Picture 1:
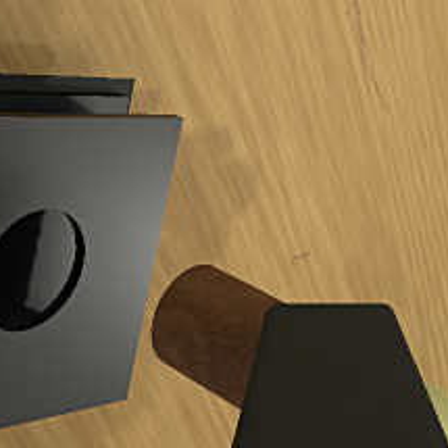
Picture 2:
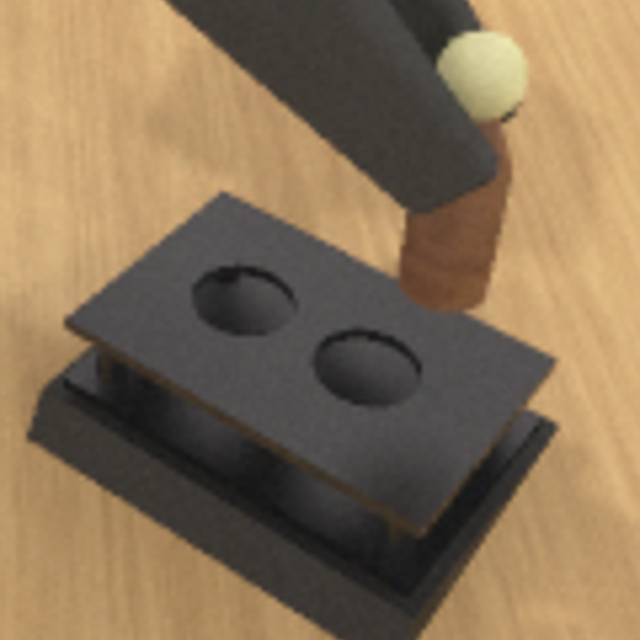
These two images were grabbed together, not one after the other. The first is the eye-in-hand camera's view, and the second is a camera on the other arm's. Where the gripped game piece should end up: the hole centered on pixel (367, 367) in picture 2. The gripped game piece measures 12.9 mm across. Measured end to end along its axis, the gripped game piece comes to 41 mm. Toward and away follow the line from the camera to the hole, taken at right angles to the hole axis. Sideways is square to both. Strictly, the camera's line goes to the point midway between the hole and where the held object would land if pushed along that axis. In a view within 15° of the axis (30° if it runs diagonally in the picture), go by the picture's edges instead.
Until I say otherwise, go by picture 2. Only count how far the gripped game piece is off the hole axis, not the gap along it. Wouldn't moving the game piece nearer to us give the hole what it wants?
No
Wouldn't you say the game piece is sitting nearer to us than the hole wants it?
Yes
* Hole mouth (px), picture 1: [34, 270]
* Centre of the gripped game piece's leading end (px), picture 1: [188, 313]
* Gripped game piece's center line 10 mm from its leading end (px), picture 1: [244, 344]
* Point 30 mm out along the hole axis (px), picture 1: [186, 362]
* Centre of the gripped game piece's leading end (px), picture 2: [441, 283]
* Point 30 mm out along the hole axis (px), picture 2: [393, 210]
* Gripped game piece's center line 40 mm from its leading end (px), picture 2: [487, 47]
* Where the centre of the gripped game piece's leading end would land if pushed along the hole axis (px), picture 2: [421, 390]
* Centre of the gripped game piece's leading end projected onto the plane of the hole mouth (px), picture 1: [87, 256]
